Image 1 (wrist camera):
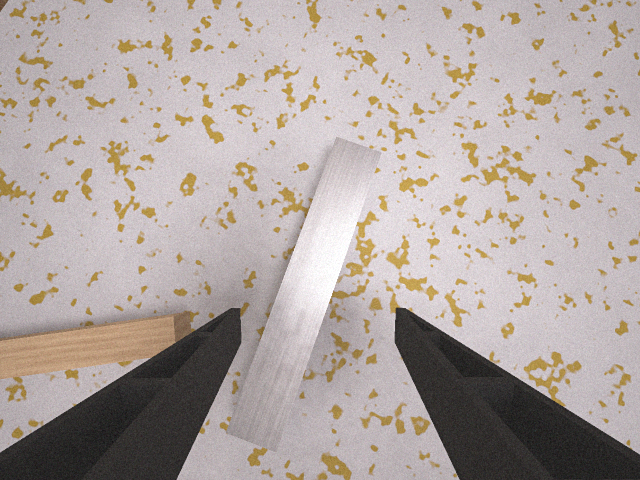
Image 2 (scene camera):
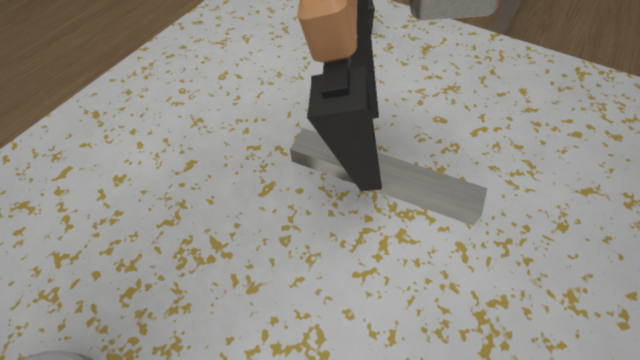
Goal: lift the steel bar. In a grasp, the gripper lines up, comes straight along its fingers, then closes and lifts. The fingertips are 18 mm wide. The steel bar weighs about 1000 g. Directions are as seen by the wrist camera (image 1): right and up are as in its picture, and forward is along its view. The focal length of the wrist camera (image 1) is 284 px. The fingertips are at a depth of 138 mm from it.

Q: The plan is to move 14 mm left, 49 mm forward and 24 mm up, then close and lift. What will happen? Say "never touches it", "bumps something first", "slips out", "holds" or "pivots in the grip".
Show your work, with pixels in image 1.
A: Open fingertips: (239, 266) and (353, 266)
Their height above the table: 10 mm
Way in: clear.
The fingers overlap it by 14 mm from their tips.
Width at the pads: 38 mm
Once gripped, the pads press on it about 15° from head-on.
Weight: about 1000 g
Center of mass: (308, 283)
That's more twist than the pads can resist.
Answer: pivots in the grip
